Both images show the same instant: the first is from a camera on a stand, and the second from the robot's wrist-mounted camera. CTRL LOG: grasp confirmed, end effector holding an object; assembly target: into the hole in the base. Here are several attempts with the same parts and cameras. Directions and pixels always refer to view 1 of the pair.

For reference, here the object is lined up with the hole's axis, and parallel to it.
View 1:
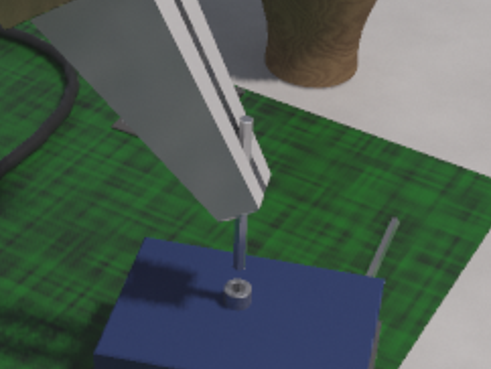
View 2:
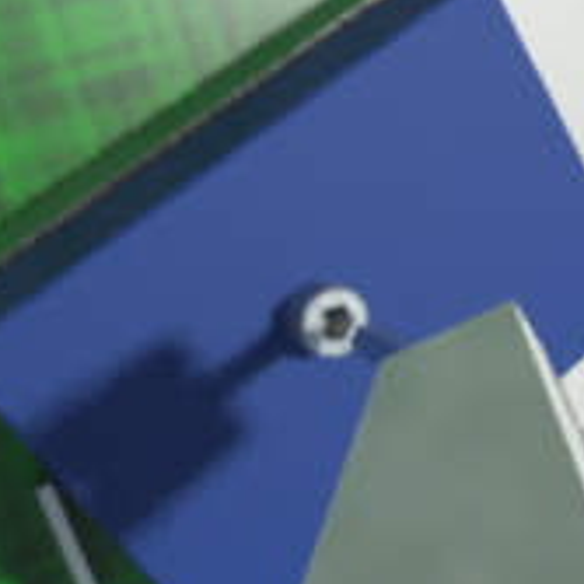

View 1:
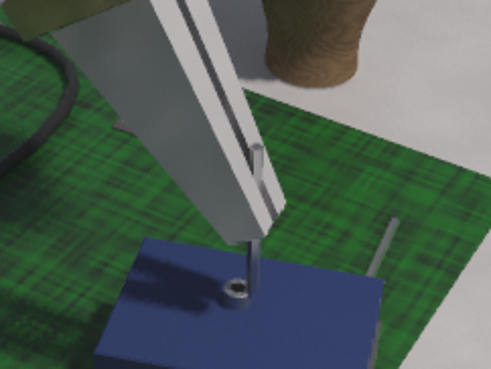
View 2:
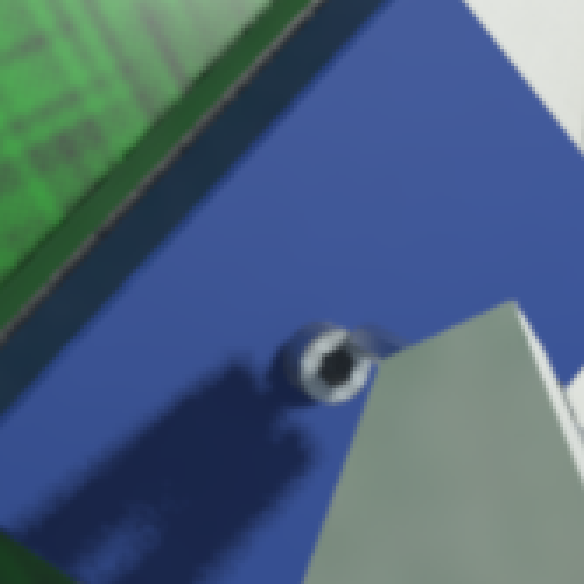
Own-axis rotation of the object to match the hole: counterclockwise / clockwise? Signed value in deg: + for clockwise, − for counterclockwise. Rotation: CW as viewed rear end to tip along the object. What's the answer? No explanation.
-10.8
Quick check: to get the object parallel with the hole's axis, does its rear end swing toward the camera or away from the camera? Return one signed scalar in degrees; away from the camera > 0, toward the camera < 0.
0.2
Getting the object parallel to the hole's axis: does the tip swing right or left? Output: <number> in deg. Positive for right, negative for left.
-1.3
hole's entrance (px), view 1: (237, 287)
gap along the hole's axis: 0 mm

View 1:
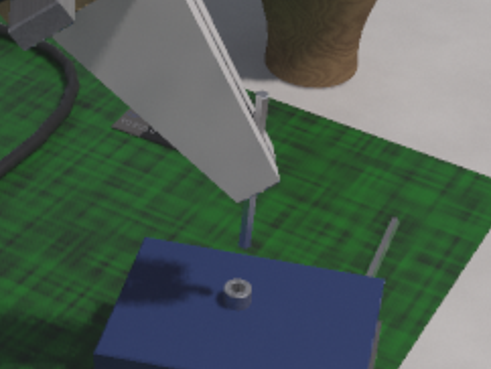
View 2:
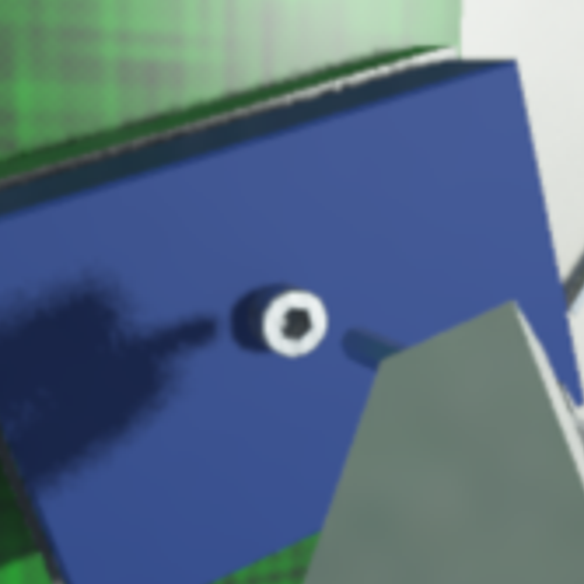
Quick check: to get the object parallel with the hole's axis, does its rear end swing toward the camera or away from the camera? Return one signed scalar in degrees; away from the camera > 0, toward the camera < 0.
0.5
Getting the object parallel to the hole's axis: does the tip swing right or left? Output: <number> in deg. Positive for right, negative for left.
3.0
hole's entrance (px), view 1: (237, 287)
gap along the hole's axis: 17 mm

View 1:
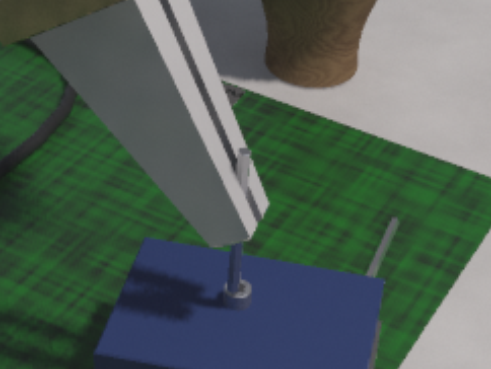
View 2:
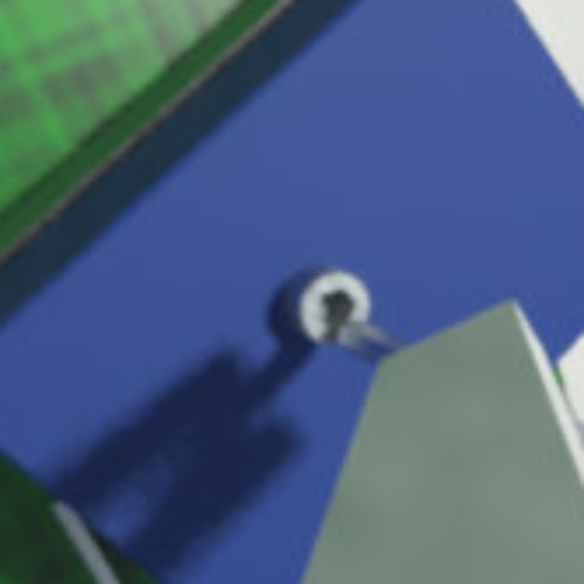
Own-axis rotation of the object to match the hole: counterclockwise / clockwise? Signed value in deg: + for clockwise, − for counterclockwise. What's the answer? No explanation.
3.3
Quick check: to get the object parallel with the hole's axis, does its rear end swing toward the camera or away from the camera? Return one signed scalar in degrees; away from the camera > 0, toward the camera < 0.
3.2
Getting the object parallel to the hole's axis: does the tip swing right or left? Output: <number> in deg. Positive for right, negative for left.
1.5
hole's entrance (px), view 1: (237, 287)
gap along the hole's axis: 2 mm
